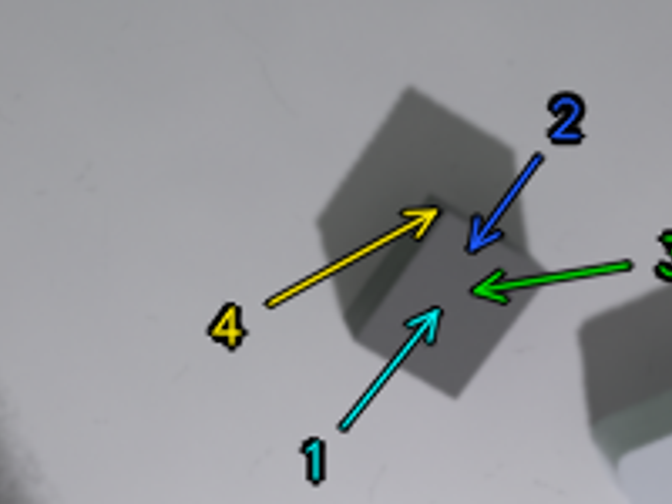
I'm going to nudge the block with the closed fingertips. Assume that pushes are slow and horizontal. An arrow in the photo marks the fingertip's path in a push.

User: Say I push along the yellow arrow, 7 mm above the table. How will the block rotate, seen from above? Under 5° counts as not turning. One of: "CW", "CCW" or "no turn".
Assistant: CW
